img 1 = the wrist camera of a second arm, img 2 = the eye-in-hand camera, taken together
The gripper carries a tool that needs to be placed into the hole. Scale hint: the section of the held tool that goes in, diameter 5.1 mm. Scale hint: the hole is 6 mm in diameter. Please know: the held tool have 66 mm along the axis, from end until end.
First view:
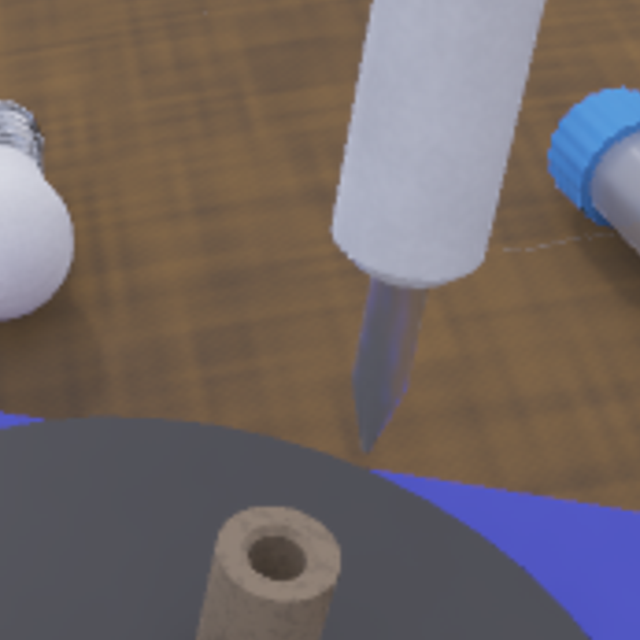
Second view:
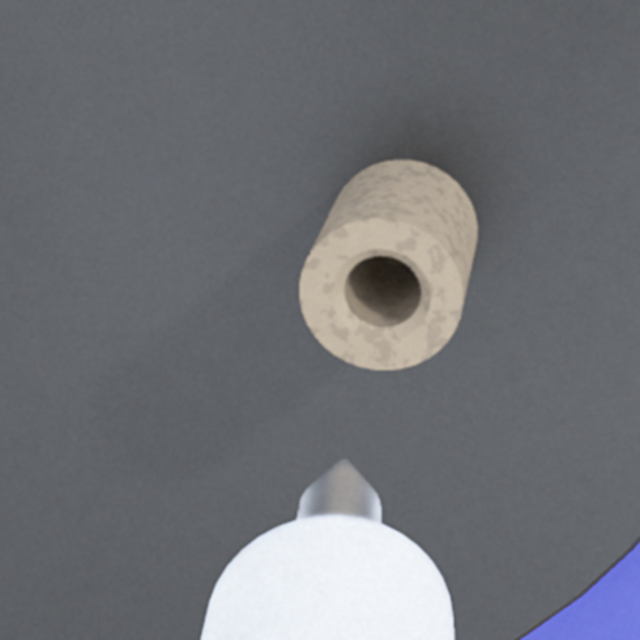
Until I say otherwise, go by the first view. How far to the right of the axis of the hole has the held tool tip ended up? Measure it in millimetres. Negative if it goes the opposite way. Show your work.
Tip at (365, 450), hole at (279, 552)
Gap along the axis ≈ 17.3 mm
Pushed straight in, it lands at (329, 573)
Its miss has a component of 54.4 px to the right
Scale that way ≈ 10.1 px/mm
Offset = 54.4 / 10.1 = 5.4 mm
So: 5.4

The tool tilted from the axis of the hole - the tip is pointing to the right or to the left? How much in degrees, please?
4° right

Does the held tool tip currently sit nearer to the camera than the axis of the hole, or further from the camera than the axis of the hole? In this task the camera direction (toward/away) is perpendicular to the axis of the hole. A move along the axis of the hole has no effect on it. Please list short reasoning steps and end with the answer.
The first view: tip at (365, 450), hole at (279, 552)
The second view: tip at (343, 463), hole at (381, 295)
Let g be the gap along the axis, d the offset away from the first view's camera, and s the offset to the right in the first view
s ≈ 5.4 mm
In the first view it looks 11.1 mm out along the axis: 0.68 g + 0.73 d - 0.02 s = 11.1
In the second view it looks 1.3 mm across the axis (right is positive): 0.92 d + 0.4 s = 1.3
Solving: g = 17.5 mm, d = -0.9 mm
So: Nearer

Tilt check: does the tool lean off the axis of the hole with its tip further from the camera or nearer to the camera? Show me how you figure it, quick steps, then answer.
If it were straight, the tool would be seen about 47° from end-on
It's seen about 54° from end-on
Its back end leans 54 - 47 = 7° further from the camera, so its tip points nearer to the camera
So: Nearer
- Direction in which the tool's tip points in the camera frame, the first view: [-0.19, 0.75, 0.64]
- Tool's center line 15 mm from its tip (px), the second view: (335, 564)
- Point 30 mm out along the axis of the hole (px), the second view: (316, 481)
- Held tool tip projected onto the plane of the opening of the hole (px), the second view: (377, 360)
